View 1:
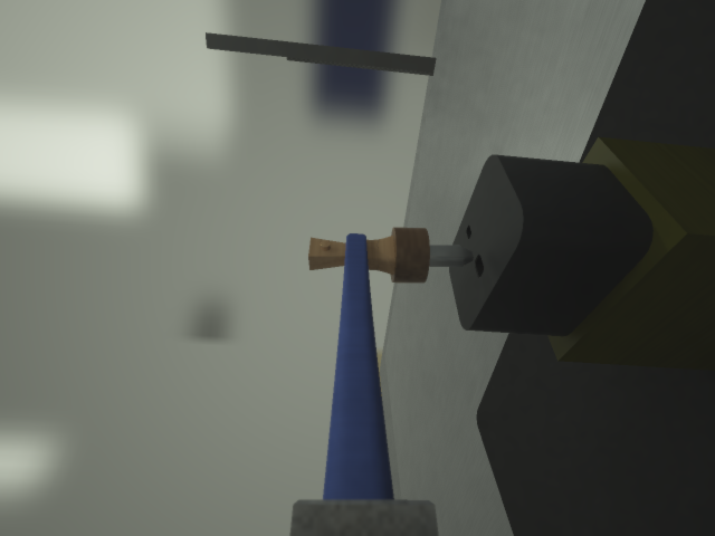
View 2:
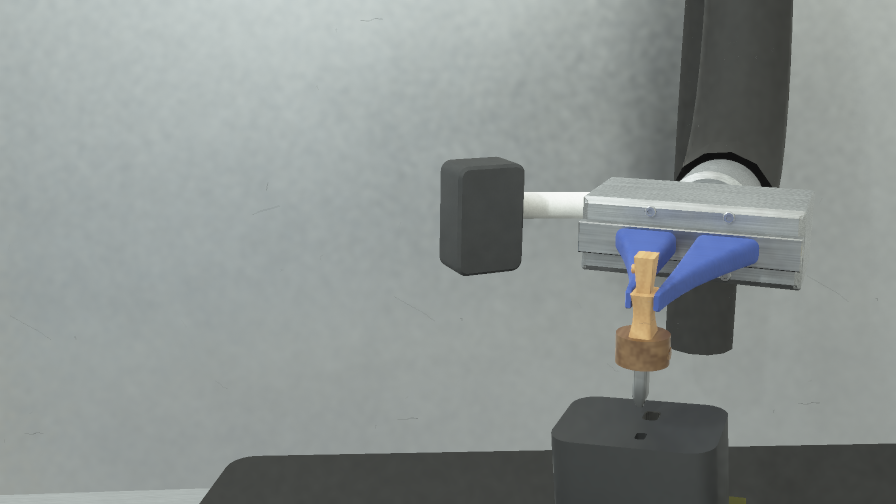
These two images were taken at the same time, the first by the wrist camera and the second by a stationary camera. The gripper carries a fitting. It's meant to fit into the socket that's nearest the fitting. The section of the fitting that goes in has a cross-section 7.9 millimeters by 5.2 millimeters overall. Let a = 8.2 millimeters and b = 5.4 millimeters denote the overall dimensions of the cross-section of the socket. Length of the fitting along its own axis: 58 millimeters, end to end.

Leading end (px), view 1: [471, 256]
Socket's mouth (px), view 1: [479, 266]
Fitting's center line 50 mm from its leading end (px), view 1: [332, 254]
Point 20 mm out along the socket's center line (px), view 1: [425, 262]
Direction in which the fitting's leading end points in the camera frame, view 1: [1.00, 0.01, 0.02]
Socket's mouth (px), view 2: [651, 415]
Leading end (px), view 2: [640, 405]
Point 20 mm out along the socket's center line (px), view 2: [649, 365]
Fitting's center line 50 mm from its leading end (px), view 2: [645, 276]
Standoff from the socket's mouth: 4 mm
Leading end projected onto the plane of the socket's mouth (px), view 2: [640, 415]
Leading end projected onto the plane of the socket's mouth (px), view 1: [482, 257]

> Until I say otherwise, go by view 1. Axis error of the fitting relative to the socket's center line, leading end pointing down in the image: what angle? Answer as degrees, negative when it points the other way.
-4

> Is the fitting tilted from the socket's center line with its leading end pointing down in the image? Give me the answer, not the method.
No

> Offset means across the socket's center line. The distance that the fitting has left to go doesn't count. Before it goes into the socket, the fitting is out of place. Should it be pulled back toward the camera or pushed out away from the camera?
Pushed out

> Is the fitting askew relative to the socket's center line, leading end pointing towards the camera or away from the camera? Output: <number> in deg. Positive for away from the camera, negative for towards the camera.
-2

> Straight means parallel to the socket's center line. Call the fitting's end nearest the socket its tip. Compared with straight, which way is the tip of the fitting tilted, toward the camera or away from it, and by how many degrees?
Toward the camera, 2°
